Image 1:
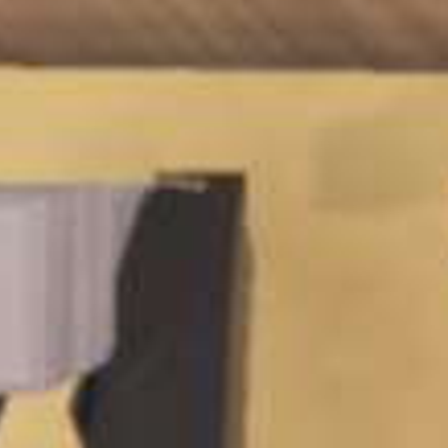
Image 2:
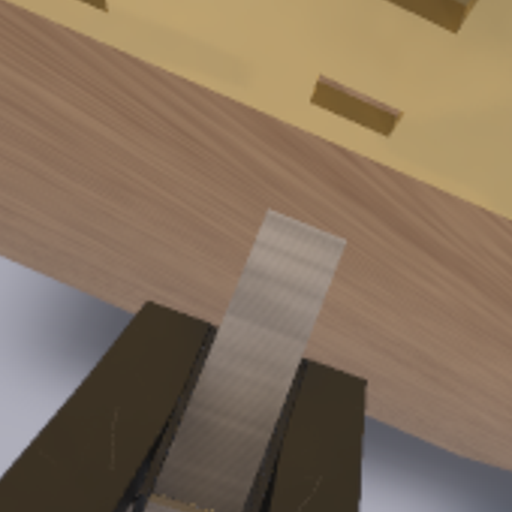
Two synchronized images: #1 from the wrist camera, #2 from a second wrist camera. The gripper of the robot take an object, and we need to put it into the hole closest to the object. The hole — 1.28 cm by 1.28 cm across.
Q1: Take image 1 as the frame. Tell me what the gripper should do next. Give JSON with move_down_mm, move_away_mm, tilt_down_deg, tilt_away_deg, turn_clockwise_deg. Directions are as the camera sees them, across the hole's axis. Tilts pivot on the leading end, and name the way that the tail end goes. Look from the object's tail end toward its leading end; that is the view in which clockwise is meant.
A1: {"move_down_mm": 0.1, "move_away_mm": 0.3, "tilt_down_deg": 0, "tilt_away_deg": 0, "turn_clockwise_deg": 0}
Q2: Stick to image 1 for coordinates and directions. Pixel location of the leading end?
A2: (159, 228)
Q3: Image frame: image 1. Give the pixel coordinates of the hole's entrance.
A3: (200, 216)
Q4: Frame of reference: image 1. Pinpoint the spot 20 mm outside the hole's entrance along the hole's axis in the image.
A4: (158, 229)
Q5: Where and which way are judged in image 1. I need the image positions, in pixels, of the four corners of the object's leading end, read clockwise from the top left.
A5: (113, 182), (205, 183), (204, 275), (114, 273)
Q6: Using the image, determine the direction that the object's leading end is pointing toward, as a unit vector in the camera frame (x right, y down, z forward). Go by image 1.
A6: [0.02, -0.05, 1.00]
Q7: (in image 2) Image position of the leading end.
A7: (304, 232)
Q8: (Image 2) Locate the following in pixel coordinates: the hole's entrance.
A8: (355, 107)
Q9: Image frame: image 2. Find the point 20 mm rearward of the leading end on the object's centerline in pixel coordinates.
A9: (251, 363)
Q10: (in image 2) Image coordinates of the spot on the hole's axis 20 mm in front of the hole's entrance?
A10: (306, 230)
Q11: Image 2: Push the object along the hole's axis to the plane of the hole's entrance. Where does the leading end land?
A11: (353, 107)
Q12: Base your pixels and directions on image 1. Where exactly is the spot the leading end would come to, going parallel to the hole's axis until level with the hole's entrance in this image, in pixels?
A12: (202, 216)
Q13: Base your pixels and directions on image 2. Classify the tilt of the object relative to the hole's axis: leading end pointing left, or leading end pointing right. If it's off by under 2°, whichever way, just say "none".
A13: none
